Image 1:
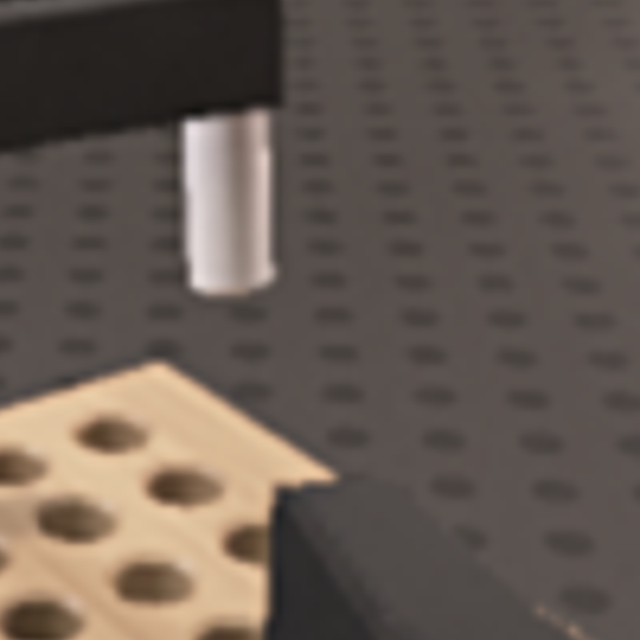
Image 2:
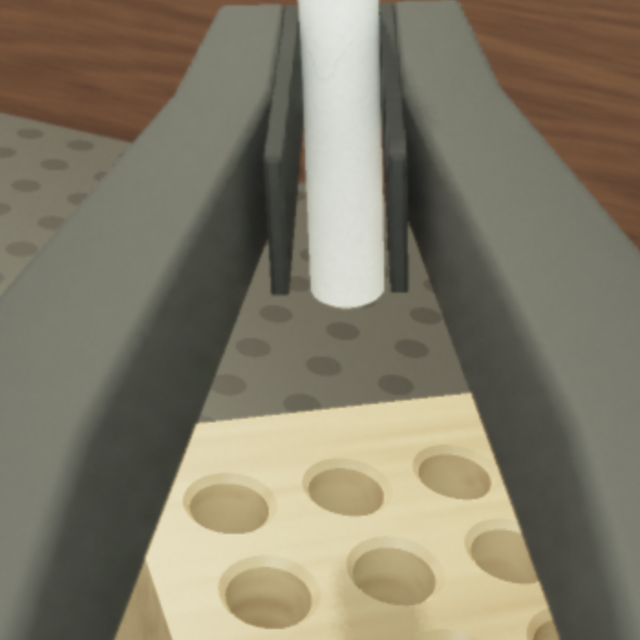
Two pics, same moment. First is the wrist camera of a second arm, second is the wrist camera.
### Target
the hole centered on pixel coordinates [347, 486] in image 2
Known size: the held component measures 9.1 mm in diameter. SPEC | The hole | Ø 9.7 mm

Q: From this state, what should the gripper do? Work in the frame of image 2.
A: Swing the held component's upper end 8.8° right and 3.8° away from the camera, pivoting on its lower end. Move the held component 4 mm right and 5 mm toward the camera. Then slide it straight in.
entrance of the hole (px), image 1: (183, 483)
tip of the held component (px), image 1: (231, 284)
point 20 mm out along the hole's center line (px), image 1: (191, 335)
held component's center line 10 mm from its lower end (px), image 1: (227, 200)
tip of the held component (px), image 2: (347, 290)
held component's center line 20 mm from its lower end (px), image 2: (343, 143)
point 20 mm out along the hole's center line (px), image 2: (368, 347)
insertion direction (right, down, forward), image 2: [-0.13, 0.94, 0.31]
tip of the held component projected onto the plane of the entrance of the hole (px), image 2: (322, 458)
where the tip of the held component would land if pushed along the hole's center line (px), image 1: (219, 466)
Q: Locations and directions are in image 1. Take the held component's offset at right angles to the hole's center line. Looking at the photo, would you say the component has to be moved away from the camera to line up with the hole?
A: No
